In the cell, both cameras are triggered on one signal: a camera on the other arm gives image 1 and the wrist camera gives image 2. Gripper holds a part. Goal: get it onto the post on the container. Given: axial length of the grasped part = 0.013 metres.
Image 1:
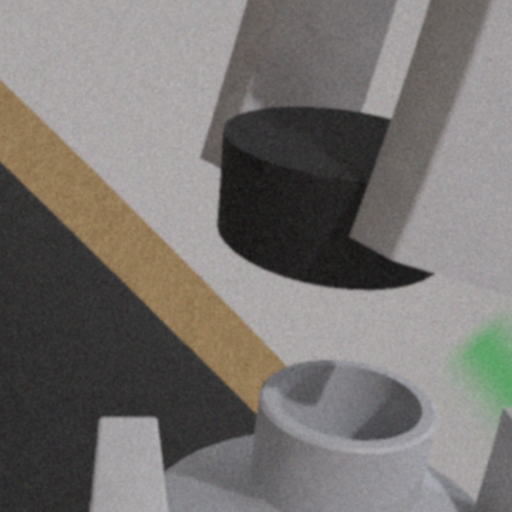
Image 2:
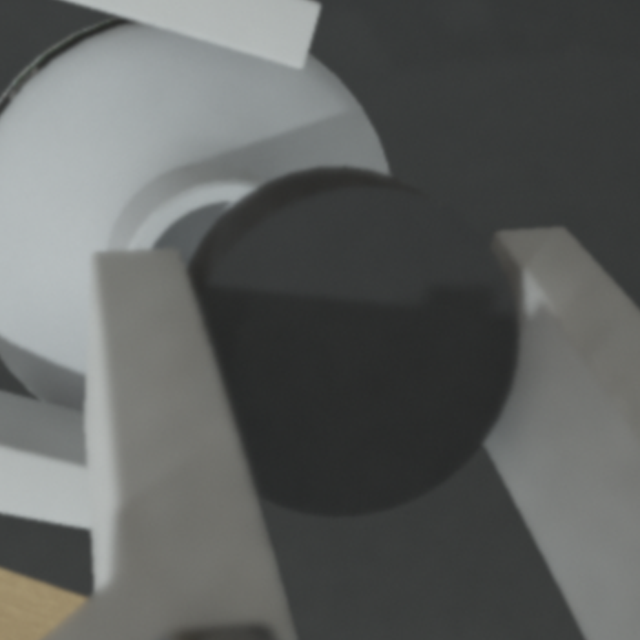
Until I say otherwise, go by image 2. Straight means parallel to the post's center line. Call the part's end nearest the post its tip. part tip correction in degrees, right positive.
-6
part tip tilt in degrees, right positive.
6
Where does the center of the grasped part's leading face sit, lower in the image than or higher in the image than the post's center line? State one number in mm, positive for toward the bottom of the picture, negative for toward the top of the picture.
-3
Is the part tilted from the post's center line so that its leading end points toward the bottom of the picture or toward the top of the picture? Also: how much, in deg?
down, 2°
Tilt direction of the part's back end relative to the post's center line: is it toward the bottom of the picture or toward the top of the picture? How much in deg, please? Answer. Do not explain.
up, 2°
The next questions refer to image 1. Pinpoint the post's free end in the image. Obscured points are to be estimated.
[349, 399]
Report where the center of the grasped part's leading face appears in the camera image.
[331, 235]
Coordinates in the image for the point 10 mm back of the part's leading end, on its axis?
[341, 162]
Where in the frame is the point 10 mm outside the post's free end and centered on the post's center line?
[360, 333]
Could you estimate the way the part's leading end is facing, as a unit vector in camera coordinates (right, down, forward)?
[0.00, 0.86, 0.50]
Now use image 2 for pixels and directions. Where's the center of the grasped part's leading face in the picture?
[329, 319]
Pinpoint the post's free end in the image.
[227, 289]
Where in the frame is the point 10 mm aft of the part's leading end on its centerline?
[350, 348]
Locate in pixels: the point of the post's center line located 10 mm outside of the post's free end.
[247, 314]
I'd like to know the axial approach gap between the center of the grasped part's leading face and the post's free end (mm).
22 mm
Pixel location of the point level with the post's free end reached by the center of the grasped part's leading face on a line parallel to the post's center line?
[272, 264]
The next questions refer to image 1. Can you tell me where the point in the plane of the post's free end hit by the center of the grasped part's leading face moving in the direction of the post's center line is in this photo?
[313, 385]
